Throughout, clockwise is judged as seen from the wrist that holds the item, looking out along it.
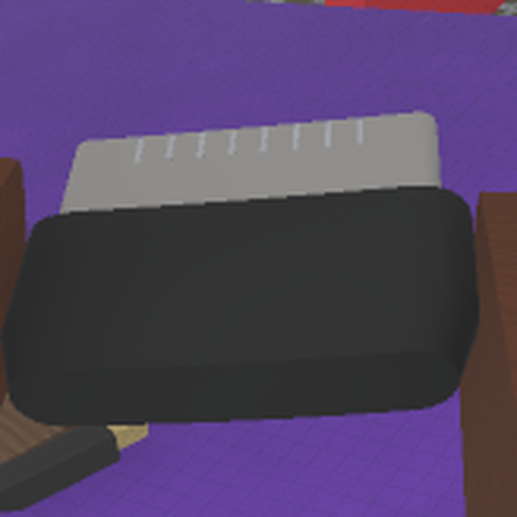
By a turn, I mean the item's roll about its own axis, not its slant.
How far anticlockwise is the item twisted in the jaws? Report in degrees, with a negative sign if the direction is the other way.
10

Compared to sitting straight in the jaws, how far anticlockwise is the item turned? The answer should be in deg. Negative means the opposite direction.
10
